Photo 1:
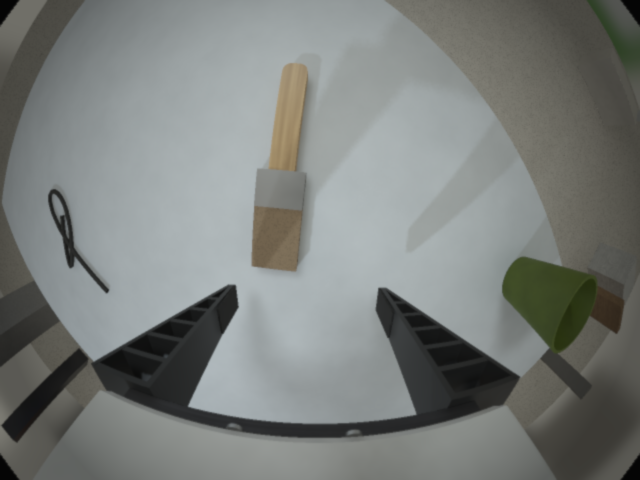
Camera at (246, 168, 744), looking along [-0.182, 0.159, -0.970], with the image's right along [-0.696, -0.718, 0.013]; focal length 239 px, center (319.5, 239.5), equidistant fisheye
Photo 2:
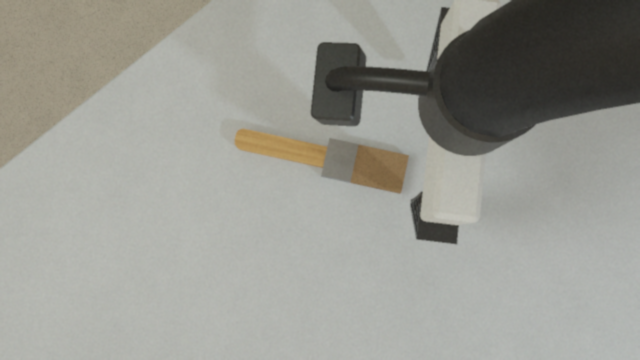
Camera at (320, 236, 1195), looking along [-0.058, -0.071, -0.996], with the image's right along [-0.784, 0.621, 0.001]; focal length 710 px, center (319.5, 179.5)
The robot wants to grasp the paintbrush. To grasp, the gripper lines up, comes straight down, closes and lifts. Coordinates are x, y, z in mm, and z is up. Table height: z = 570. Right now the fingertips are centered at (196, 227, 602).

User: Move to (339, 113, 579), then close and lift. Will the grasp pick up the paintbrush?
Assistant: No
